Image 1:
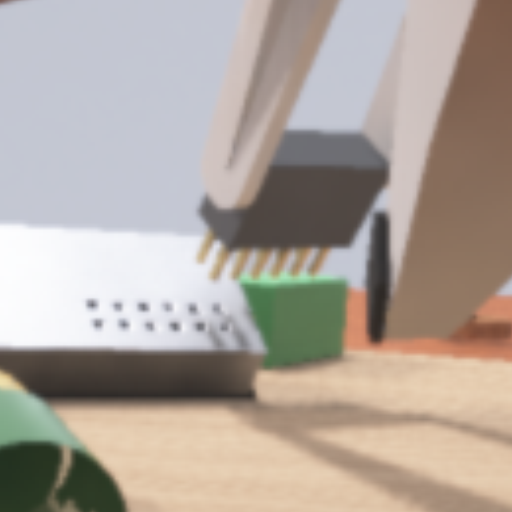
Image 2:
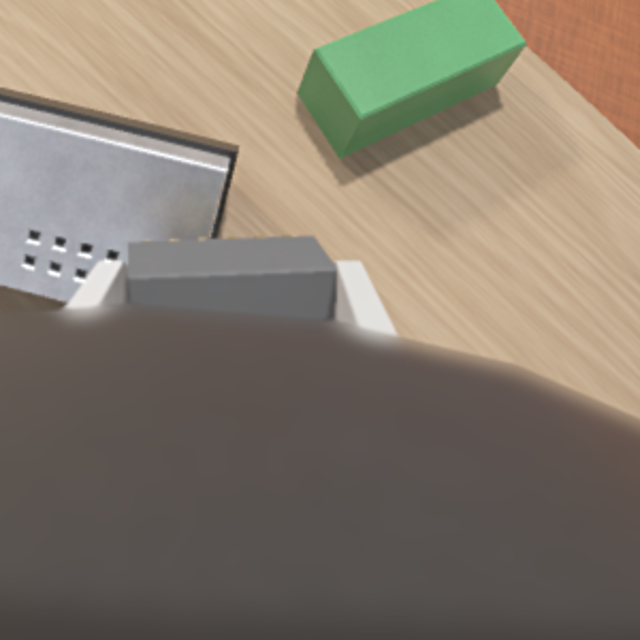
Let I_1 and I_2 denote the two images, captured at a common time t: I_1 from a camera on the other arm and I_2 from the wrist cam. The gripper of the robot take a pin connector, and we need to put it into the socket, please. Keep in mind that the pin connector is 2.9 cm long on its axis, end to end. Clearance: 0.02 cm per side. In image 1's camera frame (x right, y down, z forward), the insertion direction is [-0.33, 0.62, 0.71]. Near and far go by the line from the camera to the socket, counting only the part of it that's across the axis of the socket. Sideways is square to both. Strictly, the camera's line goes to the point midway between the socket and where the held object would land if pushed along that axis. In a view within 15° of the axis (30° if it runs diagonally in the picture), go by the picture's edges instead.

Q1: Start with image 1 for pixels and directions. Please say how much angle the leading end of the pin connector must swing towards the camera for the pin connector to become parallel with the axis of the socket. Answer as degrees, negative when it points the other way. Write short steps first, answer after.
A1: If it were straight, the pin connector would be seen about 53° from end-on
It's seen about 59° from end-on
Its tail end leans 59 - 53 = 6° farther from the camera, so its leading end points closer to the camera
So: -6

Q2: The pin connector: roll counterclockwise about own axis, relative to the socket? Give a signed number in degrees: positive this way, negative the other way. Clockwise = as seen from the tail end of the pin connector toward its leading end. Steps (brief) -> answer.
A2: Across its leading end, its midline runs from [248, 256] to [265, 279]
Matched to the socket, that would run from [251, 257] to [261, 278]
So it's rolled about 14° counterclockwise
So: +14

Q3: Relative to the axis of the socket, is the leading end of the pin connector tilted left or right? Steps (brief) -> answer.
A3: Leading end at [256, 267]
20 mm back along its center line: [298, 186]
If it were straight, that would be at [288, 187]
The difference has a component of 9.0 px right
At about 5.35 px/mm, that's 9.0 / 5.35 = 1.7 mm
Its tail end leans asin(1.7 / 20) = 5° that way, so its leading end points left
So: left

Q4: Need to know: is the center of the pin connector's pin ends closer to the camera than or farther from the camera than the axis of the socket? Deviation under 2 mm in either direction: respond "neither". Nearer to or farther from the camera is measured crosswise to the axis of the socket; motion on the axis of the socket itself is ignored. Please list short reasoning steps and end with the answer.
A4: Image 1: leading end at [256, 267], socket at [160, 315]
Image 2: leading end at [217, 255], socket at [96, 265]
Let g be the gap along the axis, d the offset away from image 1's camera, and s the offset to the right in image 1
s ≈ 14.1 mm
In image 1 it looks 15.3 mm out along the axis: 0.77 g + 0.64 d - 0.02 s = 15.3
In image 2 it looks -12.1 mm out along the axis: 0.35 g - 0.91 d + 0.22 s = -12.1
Solving: g = 4.8 mm, d = 18.6 mm
So: farther
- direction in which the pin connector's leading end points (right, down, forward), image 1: [-0.42, 0.66, 0.63]
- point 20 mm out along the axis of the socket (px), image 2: [76, 301]
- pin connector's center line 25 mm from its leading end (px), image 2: [231, 300]
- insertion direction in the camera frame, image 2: [0.00, -0.25, 0.97]
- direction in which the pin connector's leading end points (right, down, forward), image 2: [-0.13, -0.23, 0.96]
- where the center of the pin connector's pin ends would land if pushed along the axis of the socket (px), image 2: [218, 247]
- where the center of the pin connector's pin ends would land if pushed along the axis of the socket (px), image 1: [249, 286]

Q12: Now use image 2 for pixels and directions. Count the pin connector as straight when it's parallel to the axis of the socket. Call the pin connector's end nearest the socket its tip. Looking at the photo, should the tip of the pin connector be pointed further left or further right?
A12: It should be pointed further right.
